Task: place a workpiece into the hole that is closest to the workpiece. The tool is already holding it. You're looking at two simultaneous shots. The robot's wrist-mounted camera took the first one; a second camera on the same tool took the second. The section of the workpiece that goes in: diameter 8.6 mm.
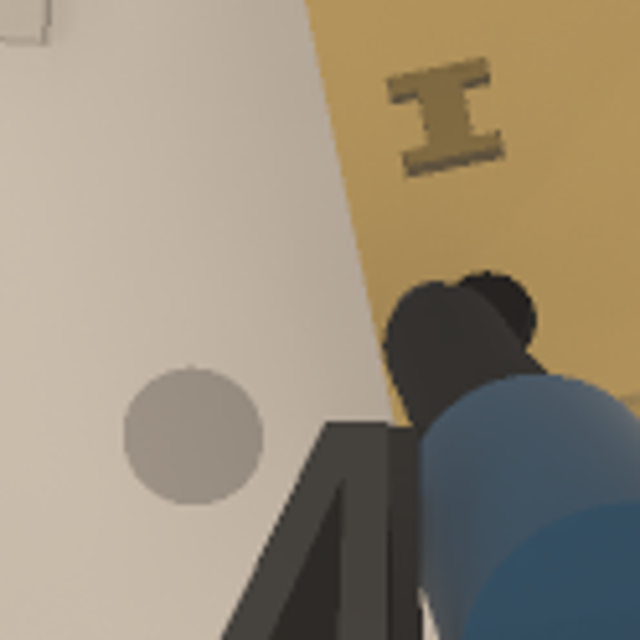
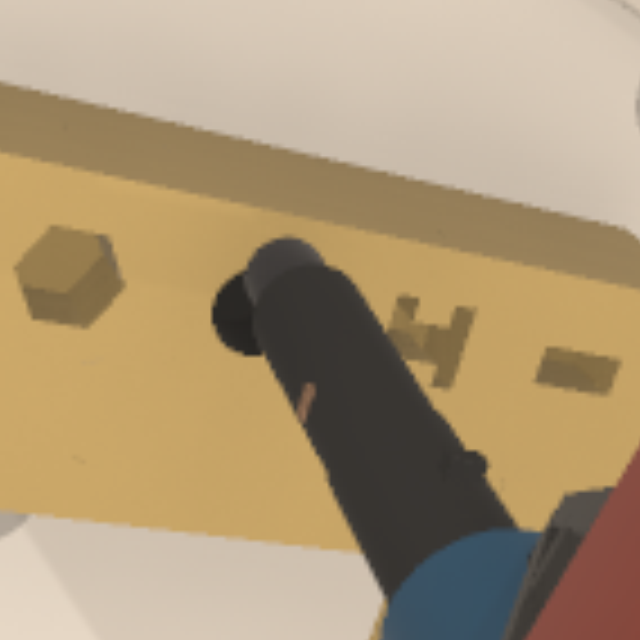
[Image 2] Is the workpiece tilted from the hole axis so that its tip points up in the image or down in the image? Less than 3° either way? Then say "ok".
Up
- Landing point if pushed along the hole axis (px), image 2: [278, 268]
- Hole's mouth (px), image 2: [256, 312]
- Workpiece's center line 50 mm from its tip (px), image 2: [433, 532]
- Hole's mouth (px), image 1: [486, 321]
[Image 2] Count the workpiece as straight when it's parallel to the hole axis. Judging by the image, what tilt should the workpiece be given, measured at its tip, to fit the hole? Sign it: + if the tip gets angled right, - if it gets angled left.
-3°
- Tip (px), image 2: [283, 274]
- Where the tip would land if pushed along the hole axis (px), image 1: [433, 321]
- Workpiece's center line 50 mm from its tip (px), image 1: [506, 454]
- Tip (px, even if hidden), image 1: [433, 324]
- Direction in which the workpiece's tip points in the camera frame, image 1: [-0.10, -0.23, 0.97]
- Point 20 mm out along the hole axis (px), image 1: [494, 364]
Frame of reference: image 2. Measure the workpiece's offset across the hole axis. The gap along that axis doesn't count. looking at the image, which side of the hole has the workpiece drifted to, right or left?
right
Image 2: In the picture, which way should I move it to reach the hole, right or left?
left
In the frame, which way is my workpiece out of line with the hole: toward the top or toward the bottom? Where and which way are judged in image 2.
top
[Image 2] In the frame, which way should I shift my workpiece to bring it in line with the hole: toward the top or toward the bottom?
bottom
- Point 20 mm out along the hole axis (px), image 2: [316, 388]
